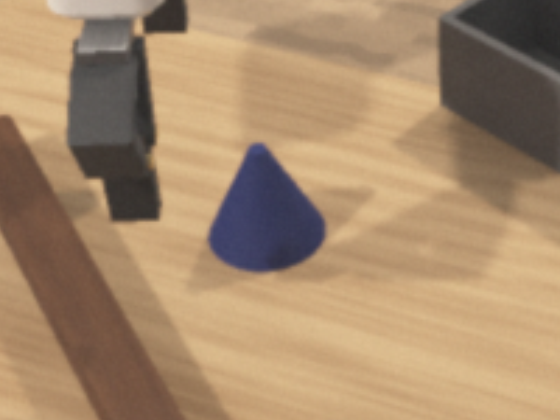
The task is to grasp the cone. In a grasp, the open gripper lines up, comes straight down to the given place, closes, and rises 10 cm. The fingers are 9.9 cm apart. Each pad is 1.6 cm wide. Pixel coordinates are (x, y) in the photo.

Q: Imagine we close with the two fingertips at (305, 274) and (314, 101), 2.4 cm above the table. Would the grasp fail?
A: Yes.
